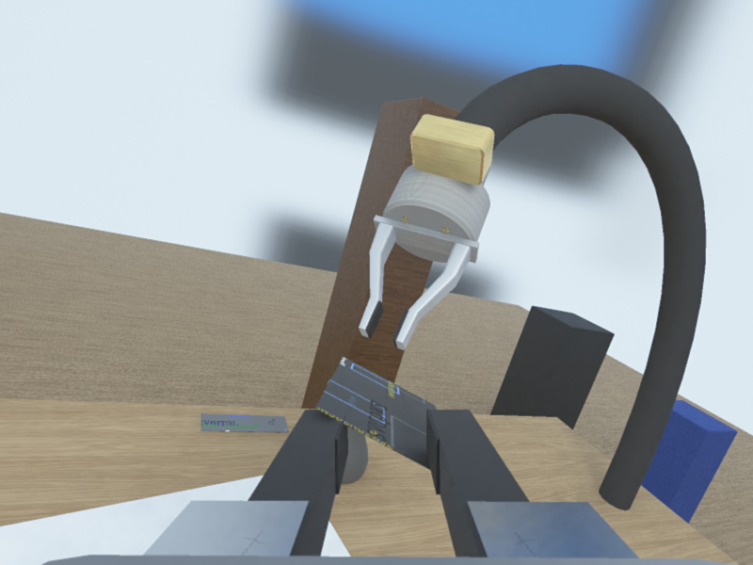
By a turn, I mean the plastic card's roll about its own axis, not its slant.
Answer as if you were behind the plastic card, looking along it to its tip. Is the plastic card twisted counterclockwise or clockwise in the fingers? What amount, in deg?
Clockwise, 28°

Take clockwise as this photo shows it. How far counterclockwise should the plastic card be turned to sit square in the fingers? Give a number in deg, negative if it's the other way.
28

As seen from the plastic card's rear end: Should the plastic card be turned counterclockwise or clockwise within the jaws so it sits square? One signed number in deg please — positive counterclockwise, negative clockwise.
28

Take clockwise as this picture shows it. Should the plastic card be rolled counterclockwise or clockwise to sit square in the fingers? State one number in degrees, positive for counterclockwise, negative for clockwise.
28
